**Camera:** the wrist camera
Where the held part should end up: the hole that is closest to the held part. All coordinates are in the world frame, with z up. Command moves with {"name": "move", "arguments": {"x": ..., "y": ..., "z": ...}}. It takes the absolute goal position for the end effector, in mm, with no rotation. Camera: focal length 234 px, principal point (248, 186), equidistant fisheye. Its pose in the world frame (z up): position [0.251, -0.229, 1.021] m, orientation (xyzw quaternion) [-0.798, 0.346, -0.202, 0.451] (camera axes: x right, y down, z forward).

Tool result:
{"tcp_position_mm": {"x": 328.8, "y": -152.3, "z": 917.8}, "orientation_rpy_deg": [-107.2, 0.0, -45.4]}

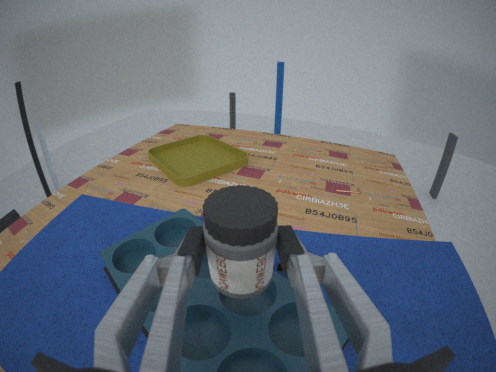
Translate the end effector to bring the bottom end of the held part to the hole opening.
{"name": "move", "arguments": {"x": 336.5, "y": -152.2, "z": 887.4}}
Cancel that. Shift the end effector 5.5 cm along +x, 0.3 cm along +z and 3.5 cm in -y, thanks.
{"name": "move", "arguments": {"x": 383.8, "y": -187.3, "z": 920.8}}
